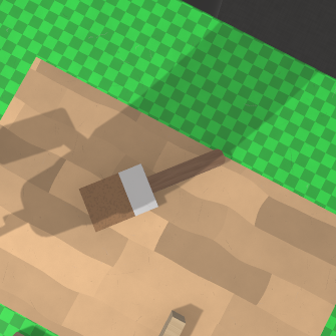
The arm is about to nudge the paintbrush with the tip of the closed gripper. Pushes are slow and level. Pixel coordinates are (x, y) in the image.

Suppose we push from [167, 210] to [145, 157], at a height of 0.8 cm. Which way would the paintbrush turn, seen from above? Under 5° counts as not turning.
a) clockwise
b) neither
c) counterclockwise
c
